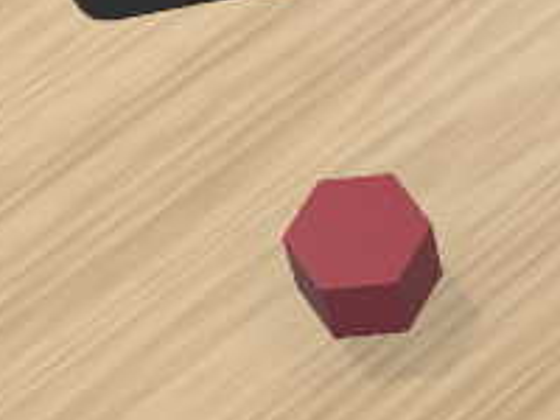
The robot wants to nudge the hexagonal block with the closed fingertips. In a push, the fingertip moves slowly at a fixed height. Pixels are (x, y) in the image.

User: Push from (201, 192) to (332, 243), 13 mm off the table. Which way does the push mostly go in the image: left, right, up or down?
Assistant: right

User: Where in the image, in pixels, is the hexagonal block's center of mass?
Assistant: (363, 256)

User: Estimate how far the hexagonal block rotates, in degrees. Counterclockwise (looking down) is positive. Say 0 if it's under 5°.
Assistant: 0
